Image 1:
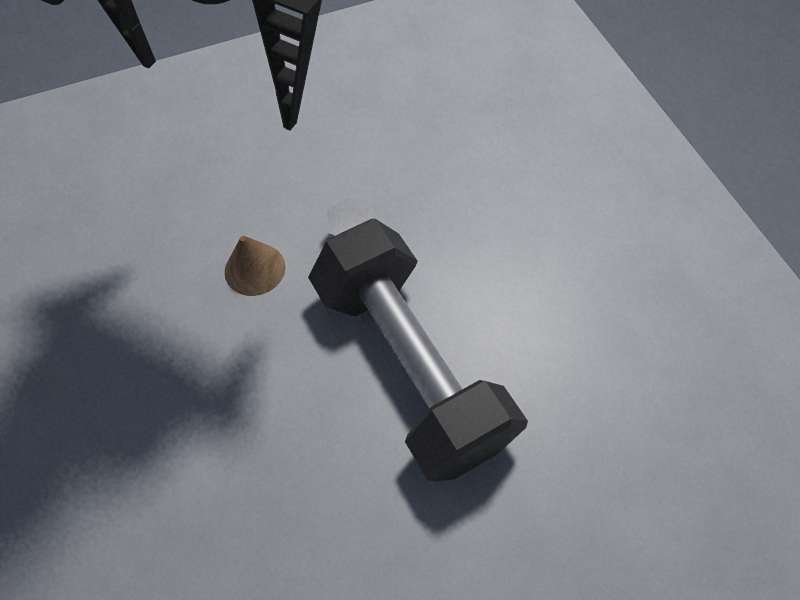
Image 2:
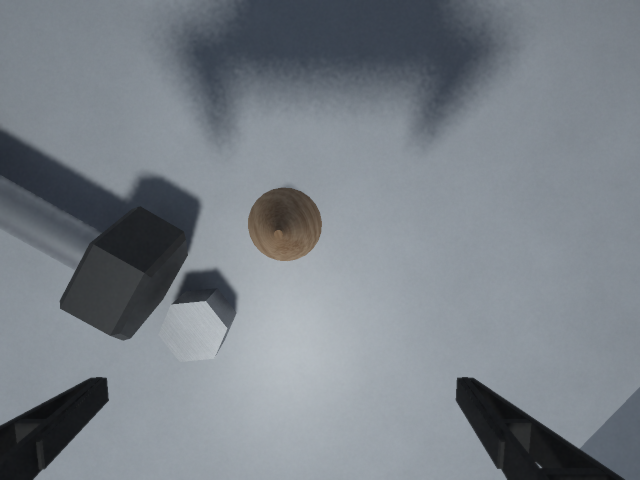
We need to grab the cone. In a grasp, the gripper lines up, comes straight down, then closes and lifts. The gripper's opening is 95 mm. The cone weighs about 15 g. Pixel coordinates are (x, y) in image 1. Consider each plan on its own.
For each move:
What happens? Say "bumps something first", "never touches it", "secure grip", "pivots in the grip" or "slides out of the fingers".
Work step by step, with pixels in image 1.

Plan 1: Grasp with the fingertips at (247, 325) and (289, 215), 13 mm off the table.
Way in: clear.
The fingers overlap it by 10 mm from their tips.
They meet a corner or a slope.
That's too steep for friction to hold.
Answer: slides out of the fingers

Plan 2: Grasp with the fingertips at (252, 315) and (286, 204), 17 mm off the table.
Way in: clear.
The fingers overlap it by 8 mm from their tips.
They meet a corner or a slope.
That's too steep for friction to hold.
Answer: slides out of the fingers
